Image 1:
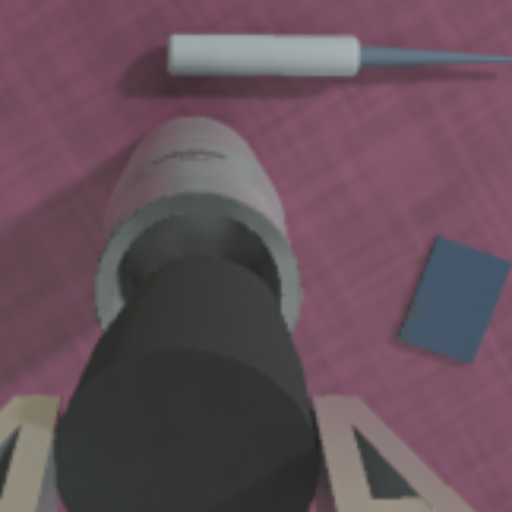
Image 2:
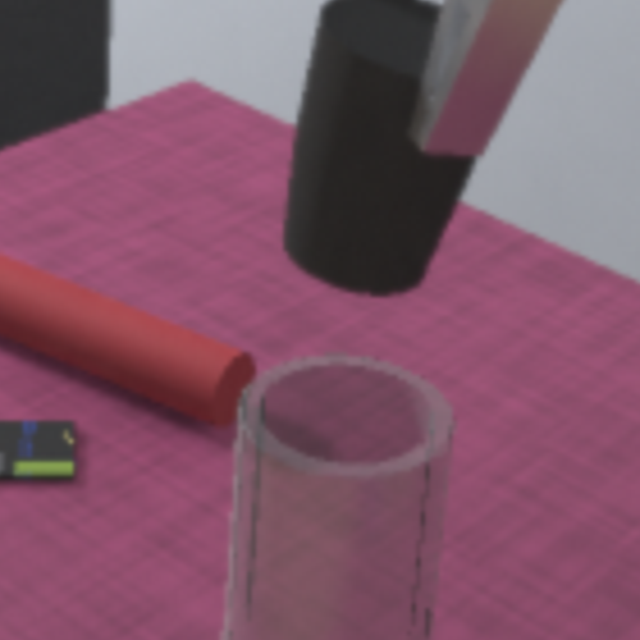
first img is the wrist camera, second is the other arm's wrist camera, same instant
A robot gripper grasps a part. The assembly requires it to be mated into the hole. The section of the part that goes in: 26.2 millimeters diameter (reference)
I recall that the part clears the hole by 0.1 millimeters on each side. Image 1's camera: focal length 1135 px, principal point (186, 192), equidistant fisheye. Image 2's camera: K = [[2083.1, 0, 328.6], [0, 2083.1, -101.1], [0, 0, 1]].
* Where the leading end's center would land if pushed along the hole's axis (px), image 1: (200, 289)
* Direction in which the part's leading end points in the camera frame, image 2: [-0.24, 0.91, 0.34]
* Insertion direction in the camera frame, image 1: [0.00, -0.13, 0.99]
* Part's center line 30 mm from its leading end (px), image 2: (404, 74)
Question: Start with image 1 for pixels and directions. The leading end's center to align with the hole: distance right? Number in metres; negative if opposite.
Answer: -0.001
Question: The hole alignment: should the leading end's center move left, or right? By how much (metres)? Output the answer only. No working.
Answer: Left, 0.001 m
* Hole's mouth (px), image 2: (346, 412)
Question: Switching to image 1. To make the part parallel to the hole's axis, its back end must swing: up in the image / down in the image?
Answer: Up
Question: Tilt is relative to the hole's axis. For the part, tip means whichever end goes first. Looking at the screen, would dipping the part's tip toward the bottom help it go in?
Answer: Yes
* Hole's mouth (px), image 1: (197, 294)
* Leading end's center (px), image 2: (353, 254)
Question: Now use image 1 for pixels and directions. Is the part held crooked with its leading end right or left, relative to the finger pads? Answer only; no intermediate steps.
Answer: Right
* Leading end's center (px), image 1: (203, 332)
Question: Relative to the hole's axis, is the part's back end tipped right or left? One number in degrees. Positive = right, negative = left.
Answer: -3.8
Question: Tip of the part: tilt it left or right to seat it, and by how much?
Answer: Left by 3.8°
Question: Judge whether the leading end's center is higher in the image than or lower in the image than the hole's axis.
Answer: Higher
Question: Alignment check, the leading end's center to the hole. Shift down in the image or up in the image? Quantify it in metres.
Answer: Down, 0.001 m
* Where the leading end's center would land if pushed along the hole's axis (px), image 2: (340, 411)
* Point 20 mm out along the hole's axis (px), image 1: (198, 326)
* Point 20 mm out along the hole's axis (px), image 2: (356, 295)
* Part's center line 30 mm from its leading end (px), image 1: (188, 441)
